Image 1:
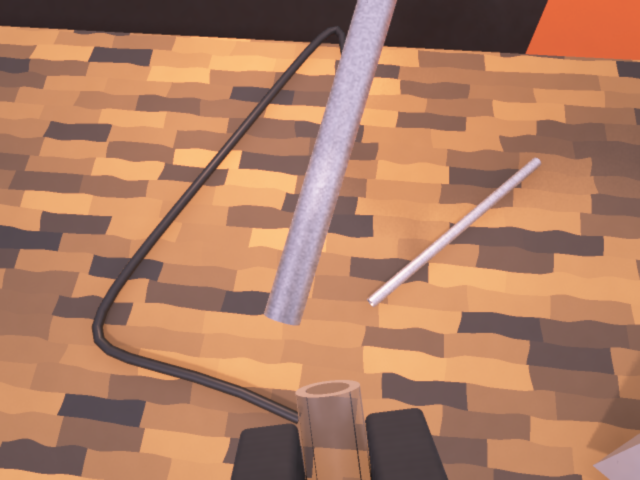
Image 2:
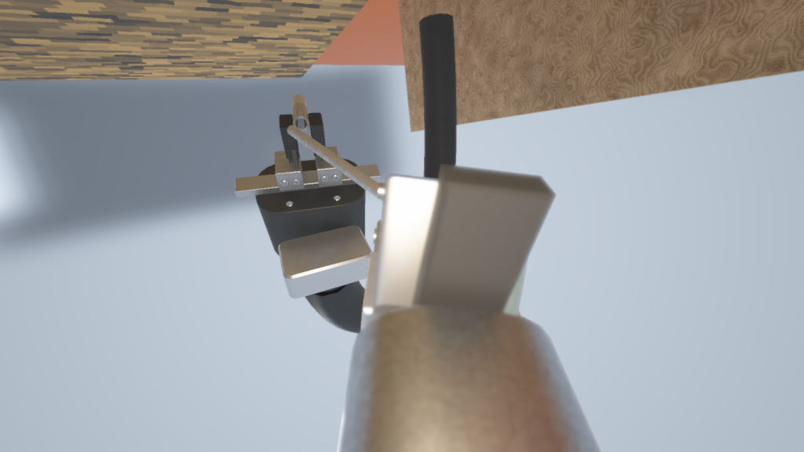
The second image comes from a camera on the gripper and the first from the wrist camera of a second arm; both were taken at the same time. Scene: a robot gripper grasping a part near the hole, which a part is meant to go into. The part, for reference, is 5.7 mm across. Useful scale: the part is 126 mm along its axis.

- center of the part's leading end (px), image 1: [281, 319]
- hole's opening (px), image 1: [327, 388]
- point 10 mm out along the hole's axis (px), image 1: [319, 322]
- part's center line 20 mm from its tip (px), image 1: [319, 193]
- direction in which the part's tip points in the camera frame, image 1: [-0.29, 0.96, 0.00]
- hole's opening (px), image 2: [301, 123]
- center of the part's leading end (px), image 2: [291, 130]
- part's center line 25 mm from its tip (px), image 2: [312, 144]
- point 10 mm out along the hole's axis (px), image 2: [301, 129]
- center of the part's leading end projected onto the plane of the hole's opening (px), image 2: [291, 124]
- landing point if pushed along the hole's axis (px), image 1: [290, 392]
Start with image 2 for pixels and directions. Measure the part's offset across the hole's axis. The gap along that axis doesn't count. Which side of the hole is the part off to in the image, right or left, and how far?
Left, 5.6 mm
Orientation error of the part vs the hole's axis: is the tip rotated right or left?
left
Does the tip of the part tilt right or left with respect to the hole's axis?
left
